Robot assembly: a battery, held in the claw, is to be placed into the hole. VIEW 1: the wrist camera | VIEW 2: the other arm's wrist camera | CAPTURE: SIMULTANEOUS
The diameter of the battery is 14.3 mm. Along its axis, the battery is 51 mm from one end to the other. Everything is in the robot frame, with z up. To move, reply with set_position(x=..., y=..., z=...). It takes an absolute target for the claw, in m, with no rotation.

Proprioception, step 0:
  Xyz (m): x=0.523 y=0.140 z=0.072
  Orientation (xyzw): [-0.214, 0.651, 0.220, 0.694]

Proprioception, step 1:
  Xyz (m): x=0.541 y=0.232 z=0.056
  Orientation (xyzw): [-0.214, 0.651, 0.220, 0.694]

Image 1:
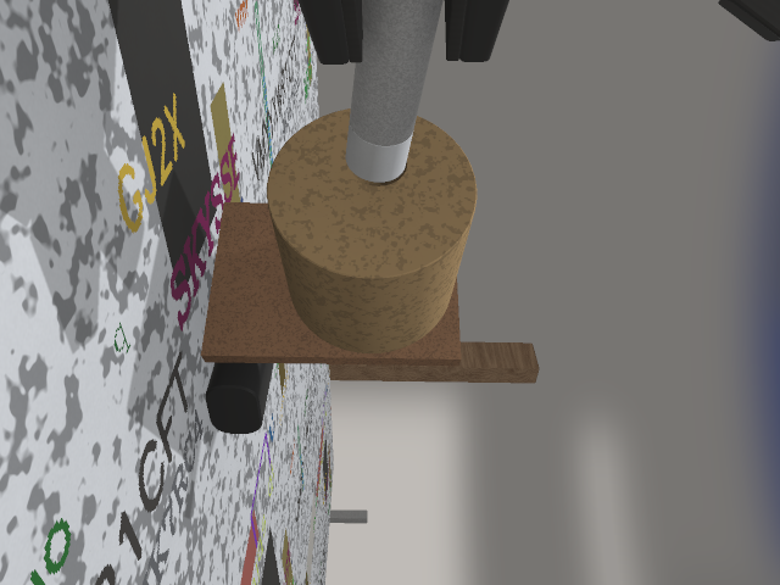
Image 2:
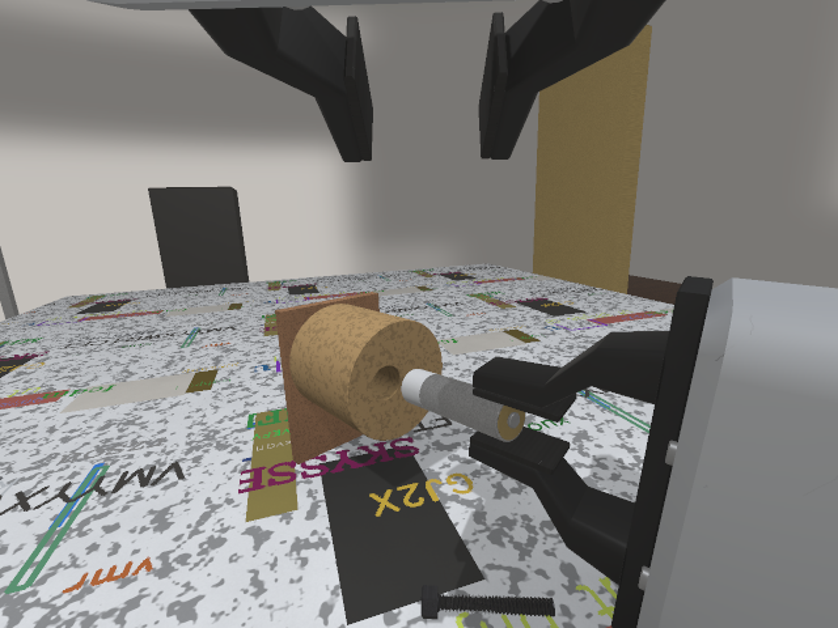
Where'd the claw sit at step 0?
x=0.523 y=0.140 z=0.072
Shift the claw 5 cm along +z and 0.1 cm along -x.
set_position(x=0.540, y=0.232, z=0.106)
